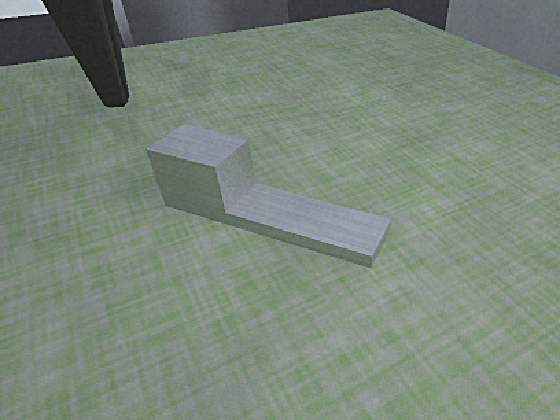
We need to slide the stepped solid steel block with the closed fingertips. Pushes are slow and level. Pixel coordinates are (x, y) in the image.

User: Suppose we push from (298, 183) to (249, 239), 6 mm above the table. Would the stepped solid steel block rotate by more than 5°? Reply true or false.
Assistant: true
